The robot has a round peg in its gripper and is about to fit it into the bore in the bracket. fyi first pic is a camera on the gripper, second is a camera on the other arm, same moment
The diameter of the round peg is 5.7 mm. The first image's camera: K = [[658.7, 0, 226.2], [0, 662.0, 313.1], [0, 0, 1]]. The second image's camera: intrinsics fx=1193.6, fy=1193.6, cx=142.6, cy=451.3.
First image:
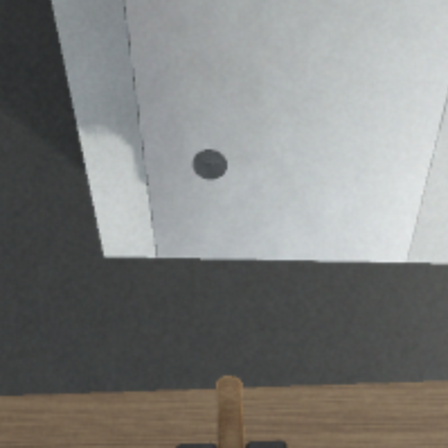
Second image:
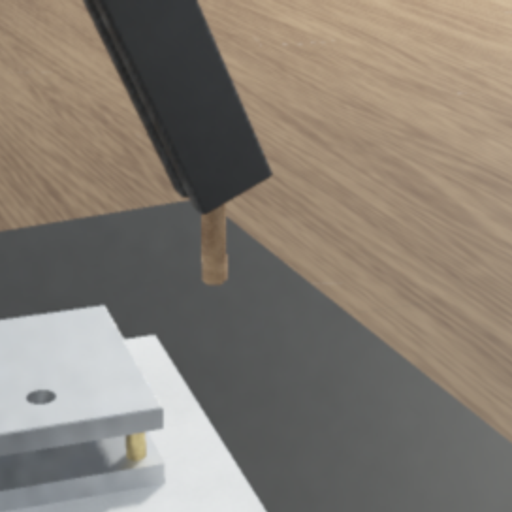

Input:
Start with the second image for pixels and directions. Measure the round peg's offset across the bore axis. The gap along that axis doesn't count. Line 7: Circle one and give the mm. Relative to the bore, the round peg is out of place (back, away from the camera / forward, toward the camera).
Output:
Back, away from the camera, 14.3 mm
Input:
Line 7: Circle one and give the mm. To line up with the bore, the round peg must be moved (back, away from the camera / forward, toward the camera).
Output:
Forward, toward the camera, 14.3 mm
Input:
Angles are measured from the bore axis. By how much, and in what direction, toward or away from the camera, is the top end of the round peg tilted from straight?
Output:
4.2° away from the camera
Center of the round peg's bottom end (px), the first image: (228, 380)
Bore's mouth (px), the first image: (209, 164)
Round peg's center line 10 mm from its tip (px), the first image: (230, 417)
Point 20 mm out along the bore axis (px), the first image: (202, 228)
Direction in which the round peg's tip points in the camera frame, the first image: [-0.02, -0.74, 0.68]
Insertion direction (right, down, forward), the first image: [0.05, -0.73, 0.68]
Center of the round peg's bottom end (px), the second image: (214, 282)
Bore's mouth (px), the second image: (41, 397)
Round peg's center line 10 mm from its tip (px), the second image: (213, 241)
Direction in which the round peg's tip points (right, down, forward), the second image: [0.04, 0.88, 0.47]
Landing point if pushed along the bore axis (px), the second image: (214, 361)
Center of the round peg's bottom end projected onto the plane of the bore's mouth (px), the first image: (232, 313)
